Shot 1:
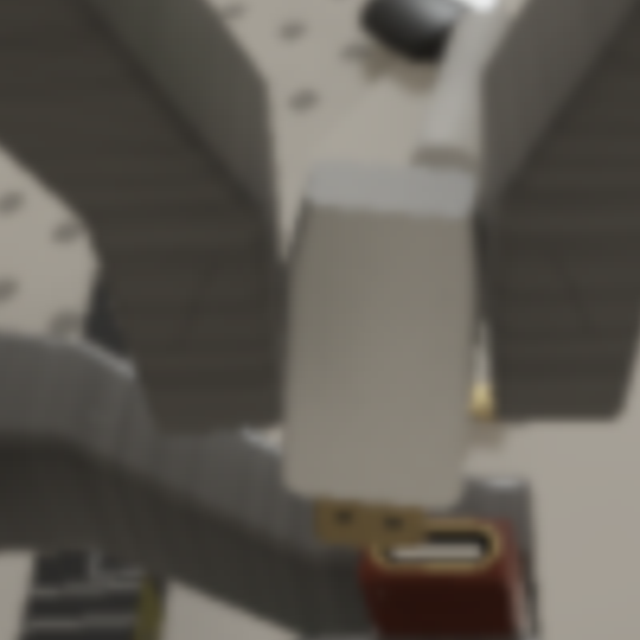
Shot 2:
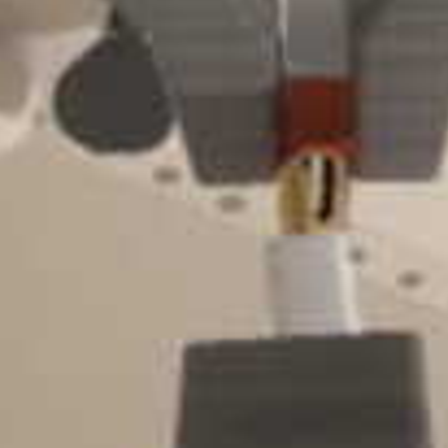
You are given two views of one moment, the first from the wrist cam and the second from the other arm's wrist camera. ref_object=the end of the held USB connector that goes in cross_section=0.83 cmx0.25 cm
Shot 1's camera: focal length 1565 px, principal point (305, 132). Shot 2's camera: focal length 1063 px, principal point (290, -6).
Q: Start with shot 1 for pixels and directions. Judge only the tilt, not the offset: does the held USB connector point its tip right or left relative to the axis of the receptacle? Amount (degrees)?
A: Left, 12°

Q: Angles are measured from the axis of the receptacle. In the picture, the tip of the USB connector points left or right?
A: left

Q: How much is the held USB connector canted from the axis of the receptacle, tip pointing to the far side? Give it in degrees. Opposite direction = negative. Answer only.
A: -2

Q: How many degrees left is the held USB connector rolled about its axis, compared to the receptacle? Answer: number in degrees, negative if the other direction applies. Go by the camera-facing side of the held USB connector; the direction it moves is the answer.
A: -2

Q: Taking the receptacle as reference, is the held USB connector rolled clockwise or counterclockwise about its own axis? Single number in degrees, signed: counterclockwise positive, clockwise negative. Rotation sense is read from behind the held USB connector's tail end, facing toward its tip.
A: +2

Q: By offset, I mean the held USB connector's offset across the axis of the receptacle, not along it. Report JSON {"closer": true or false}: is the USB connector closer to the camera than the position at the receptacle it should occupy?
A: {"closer": true}

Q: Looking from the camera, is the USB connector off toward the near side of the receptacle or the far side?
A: Near side

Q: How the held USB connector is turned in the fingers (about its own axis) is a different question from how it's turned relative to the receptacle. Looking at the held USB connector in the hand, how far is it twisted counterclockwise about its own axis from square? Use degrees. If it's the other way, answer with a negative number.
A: -6
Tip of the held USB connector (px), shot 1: (368, 536)
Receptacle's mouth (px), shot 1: (434, 545)
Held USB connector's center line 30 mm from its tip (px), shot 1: (388, 222)
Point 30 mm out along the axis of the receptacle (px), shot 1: (371, 269)
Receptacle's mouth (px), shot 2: (317, 189)
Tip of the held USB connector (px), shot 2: (294, 191)
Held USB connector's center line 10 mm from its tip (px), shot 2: (307, 309)
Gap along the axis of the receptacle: 4.0 mm
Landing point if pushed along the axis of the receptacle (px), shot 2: (293, 154)
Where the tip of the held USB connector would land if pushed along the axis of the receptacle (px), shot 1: (377, 568)
